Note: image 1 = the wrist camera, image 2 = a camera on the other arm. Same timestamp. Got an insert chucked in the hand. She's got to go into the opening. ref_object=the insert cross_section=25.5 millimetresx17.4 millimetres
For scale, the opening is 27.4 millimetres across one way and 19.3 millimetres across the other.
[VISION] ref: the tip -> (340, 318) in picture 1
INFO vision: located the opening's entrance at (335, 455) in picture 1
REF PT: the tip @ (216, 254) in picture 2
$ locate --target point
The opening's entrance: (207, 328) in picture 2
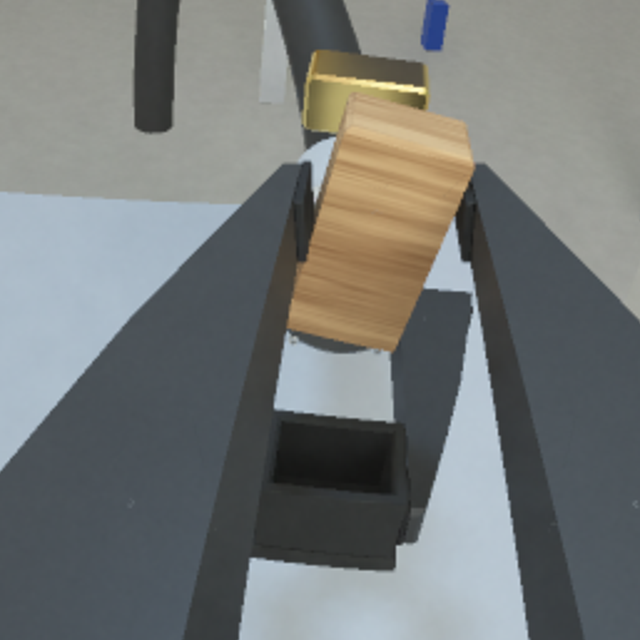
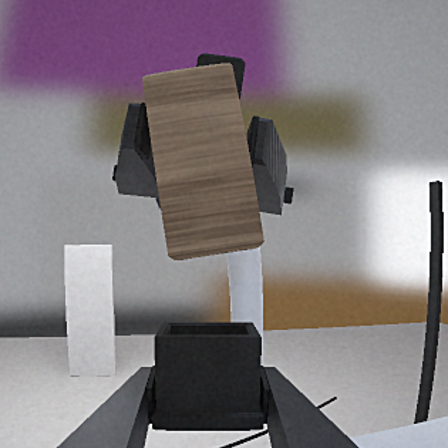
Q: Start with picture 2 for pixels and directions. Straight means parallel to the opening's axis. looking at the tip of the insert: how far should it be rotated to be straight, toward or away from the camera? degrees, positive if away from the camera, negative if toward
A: +2°
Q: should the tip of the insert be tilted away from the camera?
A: yes
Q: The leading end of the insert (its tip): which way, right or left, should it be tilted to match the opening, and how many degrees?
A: Left, 9°
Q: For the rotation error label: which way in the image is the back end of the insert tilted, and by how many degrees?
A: Left, 9°
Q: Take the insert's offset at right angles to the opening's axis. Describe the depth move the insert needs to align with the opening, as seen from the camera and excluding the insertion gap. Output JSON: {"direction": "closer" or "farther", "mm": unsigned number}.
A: {"direction": "farther", "mm": 21}
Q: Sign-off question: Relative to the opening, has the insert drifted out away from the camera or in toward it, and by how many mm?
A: In toward the camera, 21 mm
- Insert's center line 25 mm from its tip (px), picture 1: (369, 238)
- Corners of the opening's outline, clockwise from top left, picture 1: (281, 418), (392, 430), (393, 492), (272, 480)
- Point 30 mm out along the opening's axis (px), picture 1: (348, 370)
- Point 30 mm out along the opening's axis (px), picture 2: (207, 240)
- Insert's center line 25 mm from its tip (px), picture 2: (202, 168)
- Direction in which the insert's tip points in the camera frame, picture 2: [0.16, 0.98, 0.10]
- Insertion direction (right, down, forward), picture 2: [0.00, 0.99, 0.14]
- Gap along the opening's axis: 2.6 cm
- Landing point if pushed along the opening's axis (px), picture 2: (216, 343)
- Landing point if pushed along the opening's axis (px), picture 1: (330, 390)
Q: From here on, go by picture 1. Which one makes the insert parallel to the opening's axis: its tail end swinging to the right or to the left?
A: Left
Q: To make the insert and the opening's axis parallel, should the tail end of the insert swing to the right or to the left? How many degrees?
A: Left, 9°
